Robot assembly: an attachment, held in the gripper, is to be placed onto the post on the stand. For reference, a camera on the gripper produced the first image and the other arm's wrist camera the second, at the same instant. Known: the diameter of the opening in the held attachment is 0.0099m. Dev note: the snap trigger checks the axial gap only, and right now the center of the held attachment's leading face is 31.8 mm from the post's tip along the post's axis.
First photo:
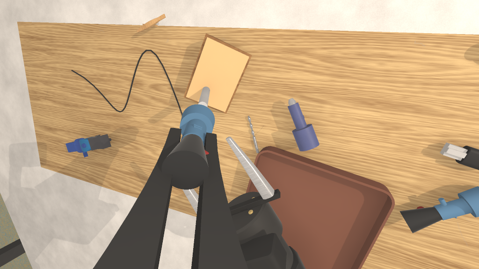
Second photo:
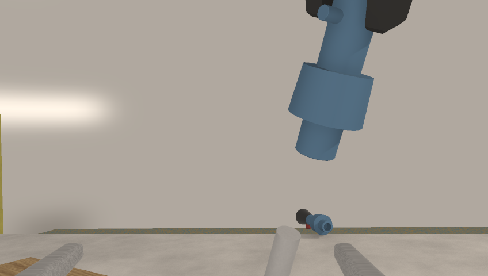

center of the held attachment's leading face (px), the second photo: (314, 152)
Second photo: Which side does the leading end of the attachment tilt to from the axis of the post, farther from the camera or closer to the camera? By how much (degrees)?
0 deg
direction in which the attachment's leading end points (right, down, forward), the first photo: [-0.08, -0.42, 0.91]
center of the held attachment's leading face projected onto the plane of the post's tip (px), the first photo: (202, 103)
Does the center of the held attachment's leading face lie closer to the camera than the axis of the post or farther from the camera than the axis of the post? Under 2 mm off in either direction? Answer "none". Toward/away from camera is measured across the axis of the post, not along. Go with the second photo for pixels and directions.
farther
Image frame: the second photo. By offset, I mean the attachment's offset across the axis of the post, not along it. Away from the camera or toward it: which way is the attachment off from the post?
away
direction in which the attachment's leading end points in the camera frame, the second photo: [-0.20, 0.93, 0.31]
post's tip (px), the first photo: (202, 106)
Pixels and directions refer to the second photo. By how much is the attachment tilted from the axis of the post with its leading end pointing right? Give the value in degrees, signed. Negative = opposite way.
0
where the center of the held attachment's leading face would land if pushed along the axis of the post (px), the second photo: (292, 229)
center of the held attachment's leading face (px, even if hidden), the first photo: (199, 114)
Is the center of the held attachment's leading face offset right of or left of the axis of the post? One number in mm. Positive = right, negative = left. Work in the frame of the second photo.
1.1
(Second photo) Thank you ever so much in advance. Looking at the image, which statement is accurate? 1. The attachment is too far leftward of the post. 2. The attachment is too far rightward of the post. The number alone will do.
2
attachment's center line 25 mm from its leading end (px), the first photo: (196, 126)
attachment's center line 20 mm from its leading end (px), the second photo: (330, 97)
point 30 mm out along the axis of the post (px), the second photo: (309, 159)
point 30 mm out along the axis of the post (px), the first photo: (200, 117)
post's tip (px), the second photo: (288, 232)
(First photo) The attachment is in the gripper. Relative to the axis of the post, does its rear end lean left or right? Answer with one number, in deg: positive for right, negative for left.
0
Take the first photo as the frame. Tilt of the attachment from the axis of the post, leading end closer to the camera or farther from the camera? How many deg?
0 deg
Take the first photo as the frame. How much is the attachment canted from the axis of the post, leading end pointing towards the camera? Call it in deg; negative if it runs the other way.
0
